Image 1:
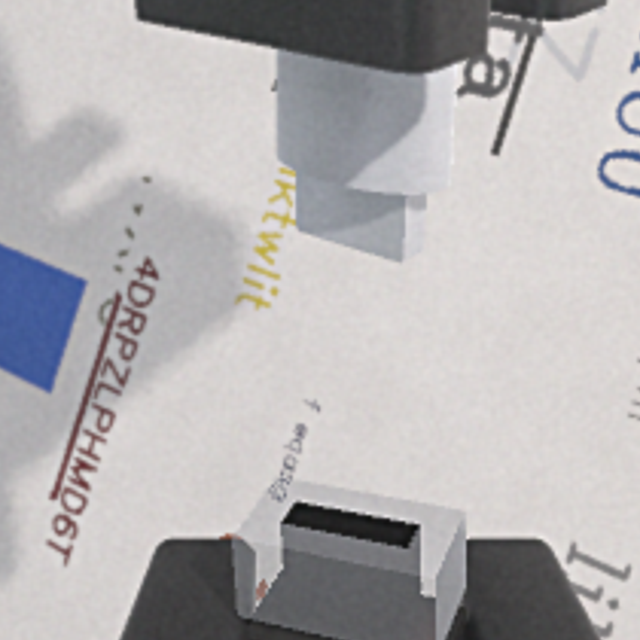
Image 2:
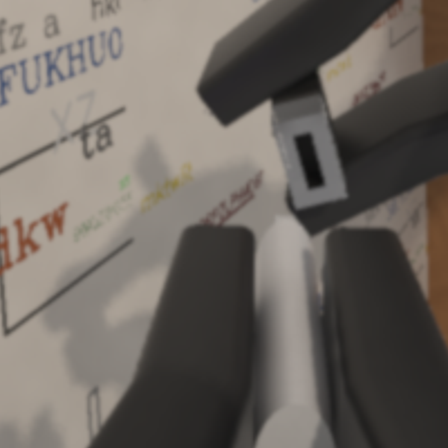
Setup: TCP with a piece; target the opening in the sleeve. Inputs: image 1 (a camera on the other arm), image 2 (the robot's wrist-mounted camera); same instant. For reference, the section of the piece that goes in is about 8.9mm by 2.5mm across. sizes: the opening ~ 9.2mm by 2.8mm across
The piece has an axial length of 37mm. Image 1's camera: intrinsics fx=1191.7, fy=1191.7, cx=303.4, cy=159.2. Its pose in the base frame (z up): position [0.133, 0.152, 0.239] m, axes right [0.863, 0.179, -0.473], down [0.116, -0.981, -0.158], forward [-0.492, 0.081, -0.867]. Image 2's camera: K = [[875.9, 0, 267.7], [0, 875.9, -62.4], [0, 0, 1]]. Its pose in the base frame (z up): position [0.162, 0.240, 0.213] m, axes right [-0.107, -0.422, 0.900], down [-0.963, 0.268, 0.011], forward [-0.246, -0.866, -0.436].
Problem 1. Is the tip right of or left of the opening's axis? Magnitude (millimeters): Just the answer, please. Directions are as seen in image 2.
4.4 mm left
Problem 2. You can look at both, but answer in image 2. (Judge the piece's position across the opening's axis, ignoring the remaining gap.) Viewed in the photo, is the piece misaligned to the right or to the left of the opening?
Left
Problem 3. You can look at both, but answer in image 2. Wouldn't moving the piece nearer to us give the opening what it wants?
Yes
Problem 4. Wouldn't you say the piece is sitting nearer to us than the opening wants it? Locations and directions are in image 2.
No
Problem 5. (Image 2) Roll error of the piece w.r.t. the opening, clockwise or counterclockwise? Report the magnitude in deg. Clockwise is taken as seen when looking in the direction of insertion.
16 degrees clockwise
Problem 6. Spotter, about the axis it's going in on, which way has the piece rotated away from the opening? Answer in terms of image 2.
Clockwise
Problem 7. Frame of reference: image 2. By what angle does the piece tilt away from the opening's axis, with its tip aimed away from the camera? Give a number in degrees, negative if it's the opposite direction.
4
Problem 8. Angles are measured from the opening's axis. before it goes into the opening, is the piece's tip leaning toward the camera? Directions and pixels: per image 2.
no
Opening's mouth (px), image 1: (350, 524)
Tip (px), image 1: (358, 241)
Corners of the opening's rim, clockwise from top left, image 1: (295, 501), (420, 524), (408, 548), (280, 523)
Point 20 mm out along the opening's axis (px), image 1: (339, 254)
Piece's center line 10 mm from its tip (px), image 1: (362, 99)
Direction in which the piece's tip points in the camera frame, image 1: [-0.01, 0.94, 0.34]
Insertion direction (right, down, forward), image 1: [0.04, 0.95, 0.30]
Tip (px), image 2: (284, 246)
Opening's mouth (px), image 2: (309, 161)
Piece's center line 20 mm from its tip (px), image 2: (288, 347)
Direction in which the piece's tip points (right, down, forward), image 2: [-0.01, -0.19, 0.98]
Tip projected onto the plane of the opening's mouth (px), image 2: (280, 170)
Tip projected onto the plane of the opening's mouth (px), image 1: (366, 487)
